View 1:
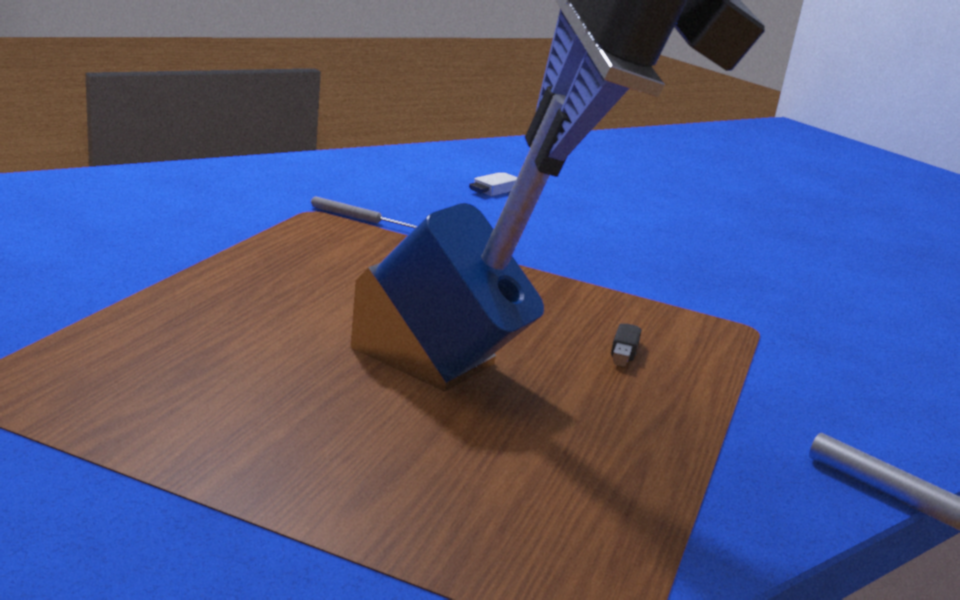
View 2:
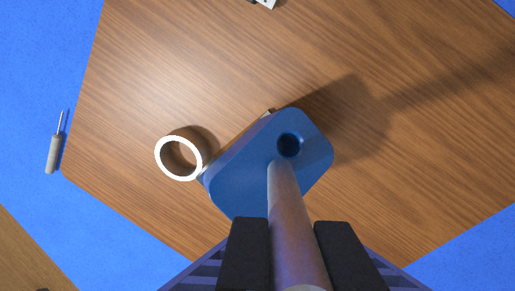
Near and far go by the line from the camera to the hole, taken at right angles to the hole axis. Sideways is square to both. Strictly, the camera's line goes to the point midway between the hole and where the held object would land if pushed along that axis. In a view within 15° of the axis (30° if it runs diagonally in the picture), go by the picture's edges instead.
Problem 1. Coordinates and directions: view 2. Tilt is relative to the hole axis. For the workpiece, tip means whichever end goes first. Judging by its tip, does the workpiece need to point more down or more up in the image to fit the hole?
down
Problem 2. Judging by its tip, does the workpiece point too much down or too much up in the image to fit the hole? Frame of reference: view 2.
up
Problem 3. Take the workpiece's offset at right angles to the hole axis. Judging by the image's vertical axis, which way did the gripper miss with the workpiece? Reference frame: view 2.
Down
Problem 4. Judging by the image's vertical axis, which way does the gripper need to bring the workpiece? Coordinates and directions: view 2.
Up
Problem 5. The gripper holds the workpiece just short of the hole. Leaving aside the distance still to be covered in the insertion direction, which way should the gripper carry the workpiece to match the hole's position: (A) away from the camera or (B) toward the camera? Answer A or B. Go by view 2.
A
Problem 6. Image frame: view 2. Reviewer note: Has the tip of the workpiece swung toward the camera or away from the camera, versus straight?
The tip has swung 16° away from the camera.
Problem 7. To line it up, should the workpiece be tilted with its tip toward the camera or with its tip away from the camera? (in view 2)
Tilt it 16° with its tip toward the camera.
